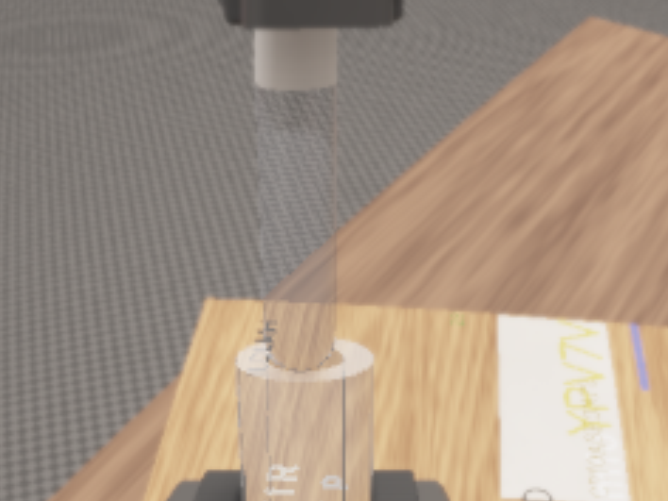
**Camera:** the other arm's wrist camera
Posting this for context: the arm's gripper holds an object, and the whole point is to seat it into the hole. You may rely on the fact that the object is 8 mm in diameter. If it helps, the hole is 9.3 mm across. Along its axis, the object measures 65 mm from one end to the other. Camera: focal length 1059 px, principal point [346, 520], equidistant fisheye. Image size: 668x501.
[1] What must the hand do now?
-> Swing the object's tail end 8.1 degrees further from the camera, pivoting on its tip. Move the object 0.5 mm to the right and 3.8 mm further from the camera. Then slide it straight in.
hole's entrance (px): [304, 357]
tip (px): [300, 367]
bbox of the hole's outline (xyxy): [265, 345, 344, 371]
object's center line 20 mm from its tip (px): [297, 199]
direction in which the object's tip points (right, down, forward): [-0.01, 0.81, 0.59]
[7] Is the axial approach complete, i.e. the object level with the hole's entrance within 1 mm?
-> yes
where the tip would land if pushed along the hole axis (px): [300, 368]
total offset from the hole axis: 3.8 mm
